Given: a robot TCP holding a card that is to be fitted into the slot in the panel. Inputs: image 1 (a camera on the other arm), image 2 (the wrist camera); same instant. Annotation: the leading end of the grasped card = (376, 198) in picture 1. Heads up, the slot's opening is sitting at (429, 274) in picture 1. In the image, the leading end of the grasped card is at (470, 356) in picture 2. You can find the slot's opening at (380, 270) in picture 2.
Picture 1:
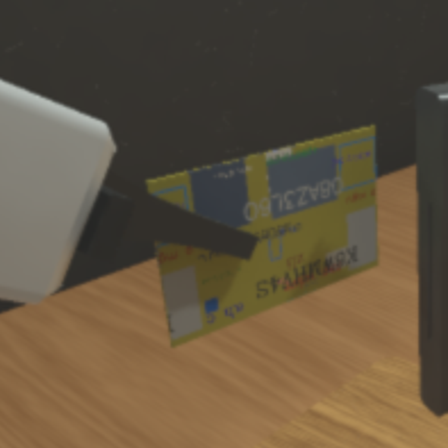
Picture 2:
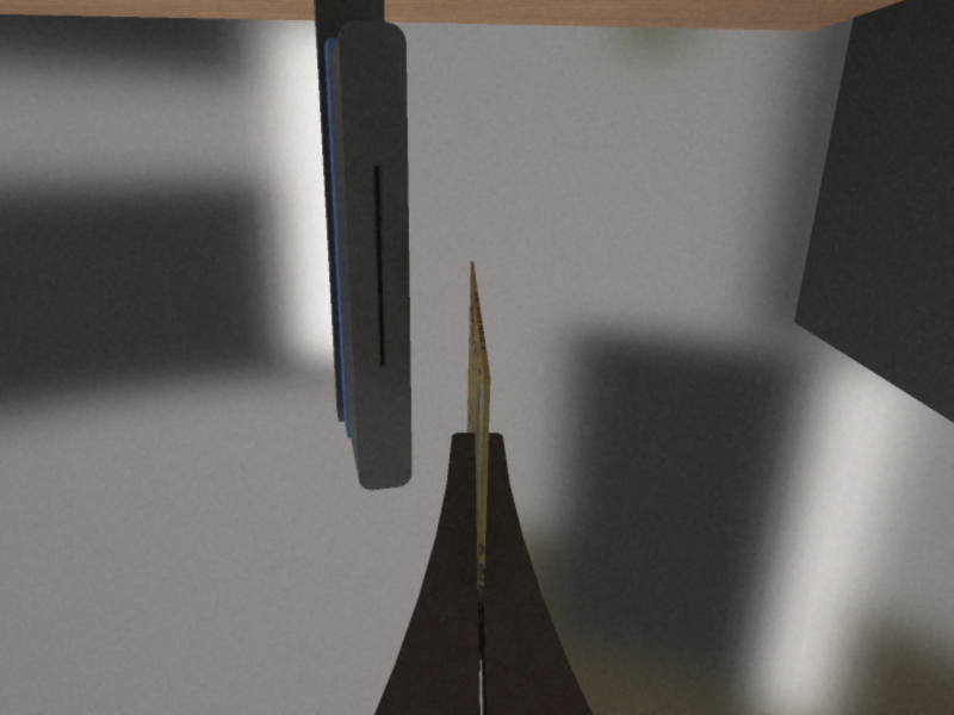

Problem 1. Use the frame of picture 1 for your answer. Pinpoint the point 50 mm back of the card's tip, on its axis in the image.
(261, 235)

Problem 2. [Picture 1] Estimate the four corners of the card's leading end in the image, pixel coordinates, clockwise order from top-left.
(373, 129), (375, 130), (378, 262), (377, 261)

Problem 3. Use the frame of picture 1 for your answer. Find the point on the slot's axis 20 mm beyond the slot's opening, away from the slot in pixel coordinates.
(381, 287)

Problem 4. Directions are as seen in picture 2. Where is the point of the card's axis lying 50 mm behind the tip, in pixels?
(475, 436)

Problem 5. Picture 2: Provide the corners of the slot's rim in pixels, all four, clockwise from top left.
(374, 170), (379, 170), (385, 361), (380, 362)

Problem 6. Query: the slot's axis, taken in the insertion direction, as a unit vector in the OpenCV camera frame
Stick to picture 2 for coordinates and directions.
[-0.26, -0.33, 0.91]

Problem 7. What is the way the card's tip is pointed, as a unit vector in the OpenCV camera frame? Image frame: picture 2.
[-0.04, -0.35, 0.94]

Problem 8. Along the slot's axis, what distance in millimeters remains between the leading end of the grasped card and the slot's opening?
8.0 mm

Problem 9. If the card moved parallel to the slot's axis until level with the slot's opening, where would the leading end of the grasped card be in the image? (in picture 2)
(463, 348)

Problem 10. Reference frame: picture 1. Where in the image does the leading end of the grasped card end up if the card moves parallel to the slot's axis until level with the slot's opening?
(395, 194)

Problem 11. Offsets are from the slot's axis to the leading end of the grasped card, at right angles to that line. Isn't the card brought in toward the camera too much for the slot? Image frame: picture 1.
No

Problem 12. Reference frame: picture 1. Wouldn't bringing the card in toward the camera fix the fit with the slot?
Yes

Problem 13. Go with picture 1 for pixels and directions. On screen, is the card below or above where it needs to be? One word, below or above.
above

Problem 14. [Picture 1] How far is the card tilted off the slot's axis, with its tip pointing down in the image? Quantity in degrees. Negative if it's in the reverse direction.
-5

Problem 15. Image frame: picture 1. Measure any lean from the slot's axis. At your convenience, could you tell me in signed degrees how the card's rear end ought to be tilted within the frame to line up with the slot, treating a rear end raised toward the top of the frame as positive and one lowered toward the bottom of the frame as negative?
+5°

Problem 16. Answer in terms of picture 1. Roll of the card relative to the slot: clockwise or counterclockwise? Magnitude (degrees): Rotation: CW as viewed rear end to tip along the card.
0 degrees

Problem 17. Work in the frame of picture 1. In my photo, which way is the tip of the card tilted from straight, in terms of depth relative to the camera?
Away from the camera

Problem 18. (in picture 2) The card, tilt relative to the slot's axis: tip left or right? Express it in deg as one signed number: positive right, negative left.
13

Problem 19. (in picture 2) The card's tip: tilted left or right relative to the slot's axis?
Right
